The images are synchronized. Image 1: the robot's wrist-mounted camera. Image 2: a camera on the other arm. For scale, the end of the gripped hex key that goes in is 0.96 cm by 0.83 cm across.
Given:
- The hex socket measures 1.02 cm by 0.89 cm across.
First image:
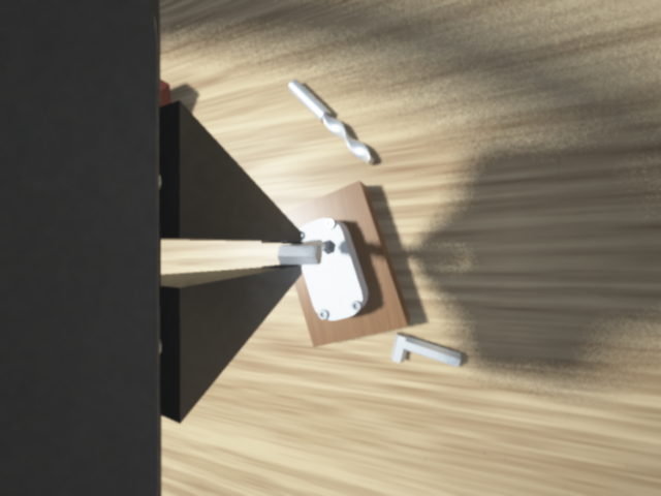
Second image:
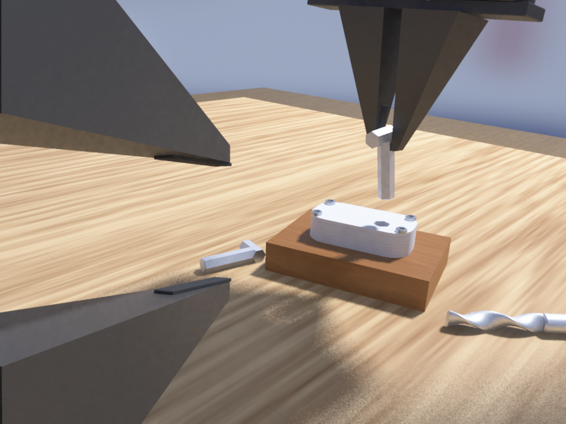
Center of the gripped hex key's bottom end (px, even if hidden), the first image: (317, 246)
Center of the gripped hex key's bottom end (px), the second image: (386, 197)
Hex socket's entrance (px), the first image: (328, 247)
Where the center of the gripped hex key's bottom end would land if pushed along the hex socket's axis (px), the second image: (383, 224)
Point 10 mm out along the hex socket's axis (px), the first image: (322, 247)
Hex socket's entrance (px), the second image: (381, 223)
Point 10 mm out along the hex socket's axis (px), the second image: (383, 208)
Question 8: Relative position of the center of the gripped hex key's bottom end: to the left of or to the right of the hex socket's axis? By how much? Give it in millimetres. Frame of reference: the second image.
1 mm right
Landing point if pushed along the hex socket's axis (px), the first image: (328, 245)
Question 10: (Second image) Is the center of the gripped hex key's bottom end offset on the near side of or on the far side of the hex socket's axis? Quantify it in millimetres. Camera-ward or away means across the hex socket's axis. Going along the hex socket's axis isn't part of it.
0 mm
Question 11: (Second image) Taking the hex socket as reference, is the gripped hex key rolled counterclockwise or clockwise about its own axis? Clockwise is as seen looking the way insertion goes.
Clockwise
